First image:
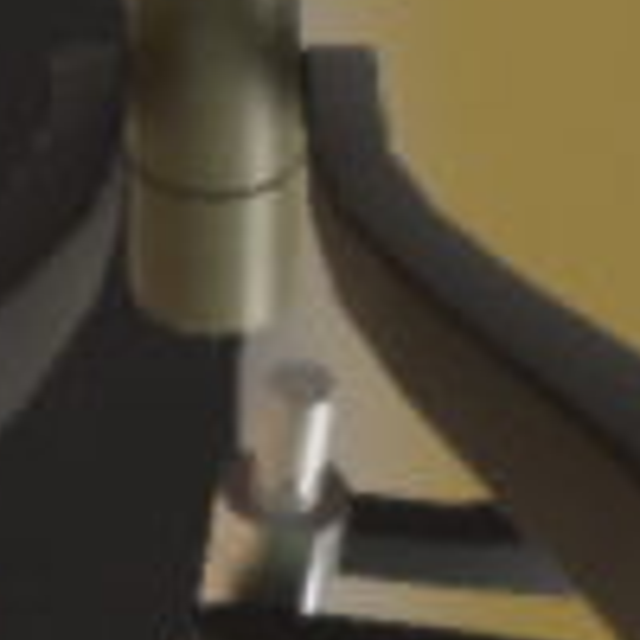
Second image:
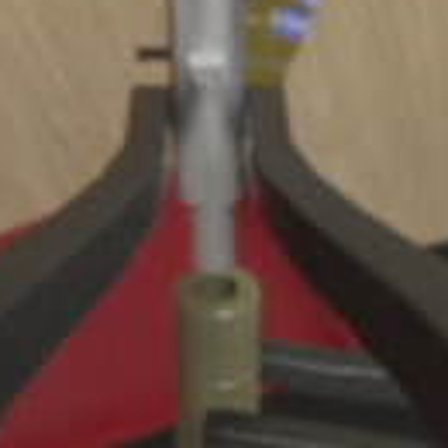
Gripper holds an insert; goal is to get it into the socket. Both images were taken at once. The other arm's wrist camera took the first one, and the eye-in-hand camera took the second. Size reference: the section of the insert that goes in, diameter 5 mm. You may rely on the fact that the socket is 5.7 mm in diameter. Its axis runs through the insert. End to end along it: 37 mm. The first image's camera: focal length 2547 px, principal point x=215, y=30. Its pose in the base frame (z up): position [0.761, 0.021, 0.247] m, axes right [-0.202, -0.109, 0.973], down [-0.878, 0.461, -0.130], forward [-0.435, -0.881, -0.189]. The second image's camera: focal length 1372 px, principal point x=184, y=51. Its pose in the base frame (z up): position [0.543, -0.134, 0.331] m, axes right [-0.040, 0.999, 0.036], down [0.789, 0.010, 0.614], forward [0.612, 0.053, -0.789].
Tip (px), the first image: x=302, y=382
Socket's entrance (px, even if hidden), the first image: x=215, y=287
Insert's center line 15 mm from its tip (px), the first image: x=275, y=544
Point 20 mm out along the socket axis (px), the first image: x=216, y=516
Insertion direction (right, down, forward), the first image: [0.00, -0.86, -0.51]
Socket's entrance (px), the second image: x=215, y=287
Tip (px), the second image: x=212, y=262
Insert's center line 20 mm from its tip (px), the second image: x=207, y=107
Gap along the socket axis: 8.1 mm
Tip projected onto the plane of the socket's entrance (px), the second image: x=213, y=316
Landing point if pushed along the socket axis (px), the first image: x=304, y=287

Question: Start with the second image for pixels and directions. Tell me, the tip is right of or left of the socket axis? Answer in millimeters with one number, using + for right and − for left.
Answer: -0.3

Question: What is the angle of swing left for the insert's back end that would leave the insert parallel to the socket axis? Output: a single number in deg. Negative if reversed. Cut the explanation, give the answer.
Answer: -1

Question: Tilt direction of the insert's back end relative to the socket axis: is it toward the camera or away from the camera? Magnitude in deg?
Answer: 7° away

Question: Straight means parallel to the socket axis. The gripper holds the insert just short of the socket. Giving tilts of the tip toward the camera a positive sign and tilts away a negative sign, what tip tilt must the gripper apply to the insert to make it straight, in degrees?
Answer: -7°

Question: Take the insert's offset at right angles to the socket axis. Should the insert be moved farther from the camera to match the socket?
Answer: Yes
